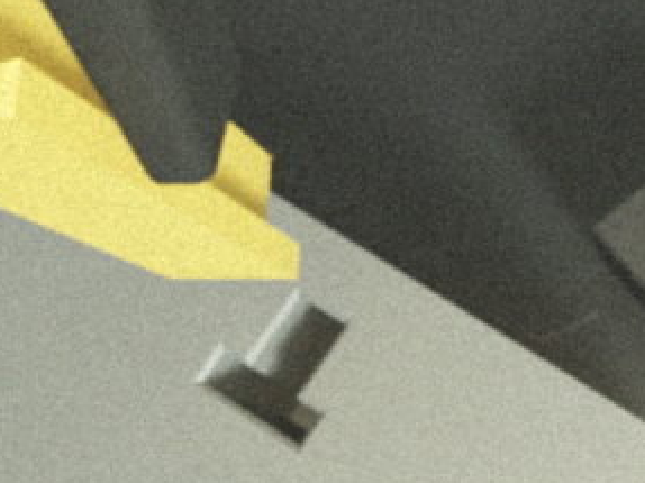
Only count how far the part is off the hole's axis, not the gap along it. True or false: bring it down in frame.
True
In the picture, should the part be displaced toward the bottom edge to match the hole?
Yes
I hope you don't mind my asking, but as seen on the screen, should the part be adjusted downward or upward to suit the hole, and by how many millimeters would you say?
Downward, 15.0 mm
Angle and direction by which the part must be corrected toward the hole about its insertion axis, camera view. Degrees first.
31.8° clockwise
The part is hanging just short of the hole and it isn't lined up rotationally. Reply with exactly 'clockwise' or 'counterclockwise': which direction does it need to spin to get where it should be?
clockwise
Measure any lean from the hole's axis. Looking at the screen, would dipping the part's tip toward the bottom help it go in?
Yes
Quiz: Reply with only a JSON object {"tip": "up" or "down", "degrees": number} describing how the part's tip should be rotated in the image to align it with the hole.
{"tip": "down", "degrees": 5.8}
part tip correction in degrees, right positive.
3.8
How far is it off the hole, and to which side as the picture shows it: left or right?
2.6 mm to the left
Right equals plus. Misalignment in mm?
-2.6 mm
